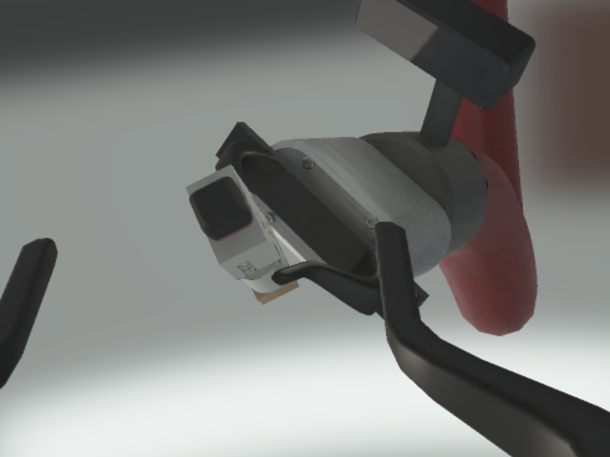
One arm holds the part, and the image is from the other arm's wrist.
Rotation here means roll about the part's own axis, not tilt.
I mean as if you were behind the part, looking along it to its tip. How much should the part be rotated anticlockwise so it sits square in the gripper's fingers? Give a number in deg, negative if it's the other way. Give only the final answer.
-19

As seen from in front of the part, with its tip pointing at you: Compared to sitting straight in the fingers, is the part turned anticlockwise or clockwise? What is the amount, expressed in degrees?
19 degrees clockwise

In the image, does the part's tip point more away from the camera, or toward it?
toward

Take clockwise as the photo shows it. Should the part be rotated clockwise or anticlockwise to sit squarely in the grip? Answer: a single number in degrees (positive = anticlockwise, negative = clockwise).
+19
